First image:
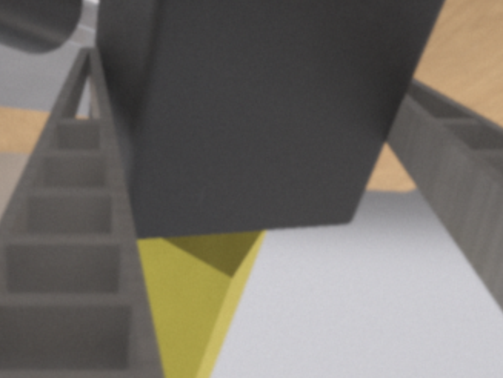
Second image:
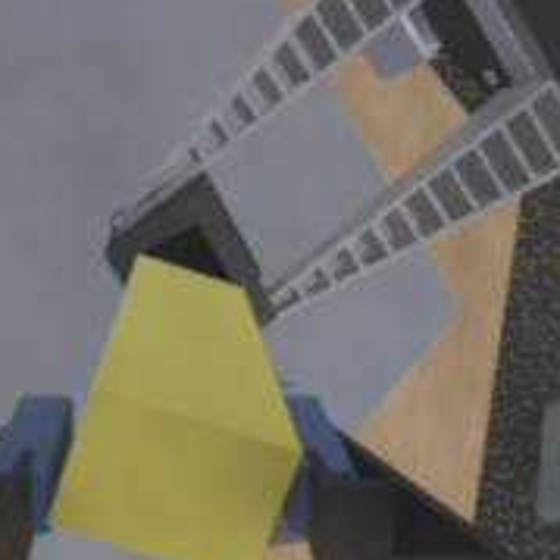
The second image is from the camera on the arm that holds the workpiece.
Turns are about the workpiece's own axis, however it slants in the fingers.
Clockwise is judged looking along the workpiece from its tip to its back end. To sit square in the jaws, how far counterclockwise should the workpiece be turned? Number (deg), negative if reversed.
-18

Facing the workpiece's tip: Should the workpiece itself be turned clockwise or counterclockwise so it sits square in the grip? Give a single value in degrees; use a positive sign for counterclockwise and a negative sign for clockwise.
-18
